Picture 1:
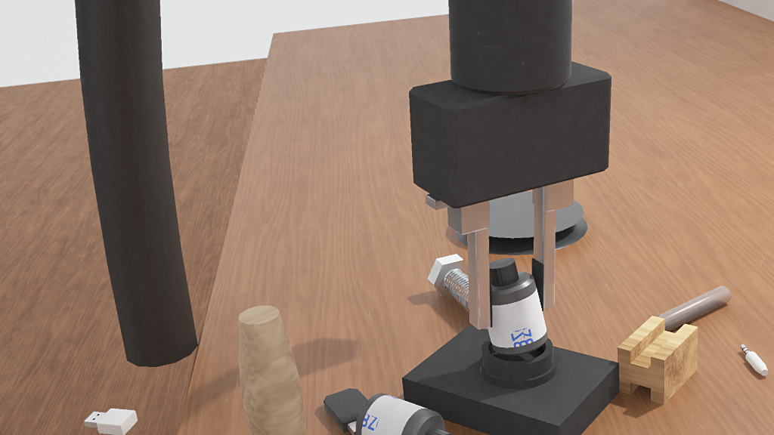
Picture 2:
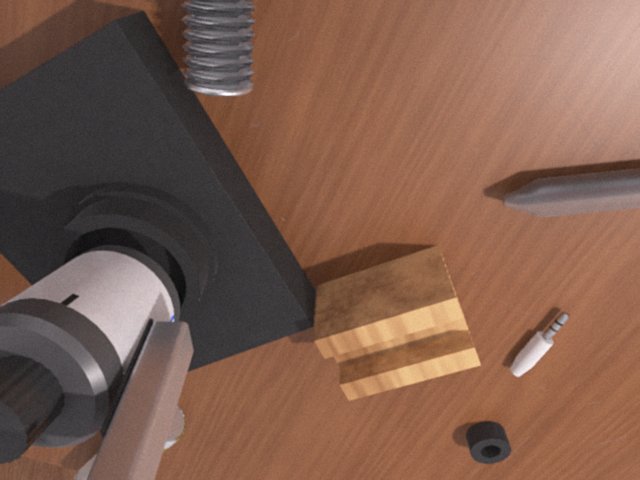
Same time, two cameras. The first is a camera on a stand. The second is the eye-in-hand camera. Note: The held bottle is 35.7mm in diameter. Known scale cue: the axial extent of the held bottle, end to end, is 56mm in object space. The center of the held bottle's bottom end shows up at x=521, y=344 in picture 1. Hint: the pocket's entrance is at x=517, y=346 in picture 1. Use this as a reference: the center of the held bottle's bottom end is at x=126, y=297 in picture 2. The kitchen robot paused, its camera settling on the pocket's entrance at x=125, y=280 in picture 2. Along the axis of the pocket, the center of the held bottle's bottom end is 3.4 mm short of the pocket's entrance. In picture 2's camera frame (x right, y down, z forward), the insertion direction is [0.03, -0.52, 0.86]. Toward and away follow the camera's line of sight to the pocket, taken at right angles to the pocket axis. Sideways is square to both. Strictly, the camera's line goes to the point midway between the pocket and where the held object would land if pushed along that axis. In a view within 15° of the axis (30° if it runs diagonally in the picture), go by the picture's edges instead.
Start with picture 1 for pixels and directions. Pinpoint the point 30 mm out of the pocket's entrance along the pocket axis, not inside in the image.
x=514, y=305

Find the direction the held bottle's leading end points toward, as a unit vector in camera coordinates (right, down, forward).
[0.26, 0.94, 0.24]

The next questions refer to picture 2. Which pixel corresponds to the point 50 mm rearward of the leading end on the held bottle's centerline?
x=6, y=408

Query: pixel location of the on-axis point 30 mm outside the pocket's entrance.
x=81, y=350

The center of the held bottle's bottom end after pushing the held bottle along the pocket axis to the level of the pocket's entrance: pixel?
x=130, y=290

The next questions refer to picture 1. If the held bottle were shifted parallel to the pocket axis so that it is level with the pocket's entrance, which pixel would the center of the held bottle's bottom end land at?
x=521, y=349

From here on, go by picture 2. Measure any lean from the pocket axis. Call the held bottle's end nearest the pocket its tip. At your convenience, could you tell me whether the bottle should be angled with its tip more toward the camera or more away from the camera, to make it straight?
Toward

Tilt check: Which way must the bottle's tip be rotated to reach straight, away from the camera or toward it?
The tip must be rotated 5° toward the camera.

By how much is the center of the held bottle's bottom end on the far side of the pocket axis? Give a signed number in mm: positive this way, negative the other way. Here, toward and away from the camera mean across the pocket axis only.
3.0

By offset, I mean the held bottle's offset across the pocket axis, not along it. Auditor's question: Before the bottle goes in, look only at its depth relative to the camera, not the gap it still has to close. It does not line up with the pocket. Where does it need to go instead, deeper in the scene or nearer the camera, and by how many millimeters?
Nearer the camera, 3.0 mm

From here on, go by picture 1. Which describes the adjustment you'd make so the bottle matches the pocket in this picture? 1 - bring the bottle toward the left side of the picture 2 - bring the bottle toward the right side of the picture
1
